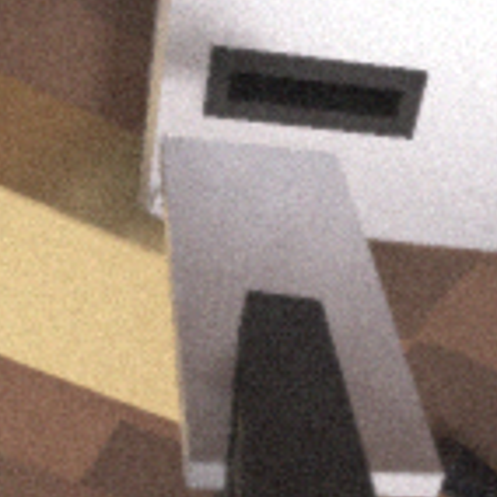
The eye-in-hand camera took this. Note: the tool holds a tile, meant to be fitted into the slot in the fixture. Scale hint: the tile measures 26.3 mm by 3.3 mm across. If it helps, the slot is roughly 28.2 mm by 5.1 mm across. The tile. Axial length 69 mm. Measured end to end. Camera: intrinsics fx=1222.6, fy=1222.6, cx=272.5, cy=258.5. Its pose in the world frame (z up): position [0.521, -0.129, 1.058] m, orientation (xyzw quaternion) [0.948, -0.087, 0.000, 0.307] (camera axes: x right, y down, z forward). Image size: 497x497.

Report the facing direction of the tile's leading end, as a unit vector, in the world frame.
[-0.07, -0.02, -1.00]

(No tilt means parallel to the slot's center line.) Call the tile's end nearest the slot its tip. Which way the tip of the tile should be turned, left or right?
It should be turned to the right.

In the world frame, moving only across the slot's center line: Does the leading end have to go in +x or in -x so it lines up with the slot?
+x

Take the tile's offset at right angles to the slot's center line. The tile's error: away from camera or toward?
Toward the camera.

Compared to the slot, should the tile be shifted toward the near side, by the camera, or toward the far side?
Toward the far side, 2 mm.

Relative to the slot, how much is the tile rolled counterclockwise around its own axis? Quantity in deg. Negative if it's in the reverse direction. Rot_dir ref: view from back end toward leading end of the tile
-1

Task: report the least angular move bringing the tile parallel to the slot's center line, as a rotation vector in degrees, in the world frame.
[1, -4, 0]
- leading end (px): (248, 152)
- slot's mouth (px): (315, 95)
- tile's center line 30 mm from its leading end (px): (271, 265)
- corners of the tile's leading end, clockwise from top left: (161, 134), (336, 151), (332, 170), (158, 154)
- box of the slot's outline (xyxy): [226, 71, 403, 119]
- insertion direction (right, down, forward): [-0.05, -0.58, 0.81]
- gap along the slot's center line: 19 mm
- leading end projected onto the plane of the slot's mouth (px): (244, 91)
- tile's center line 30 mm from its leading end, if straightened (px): (256, 272)
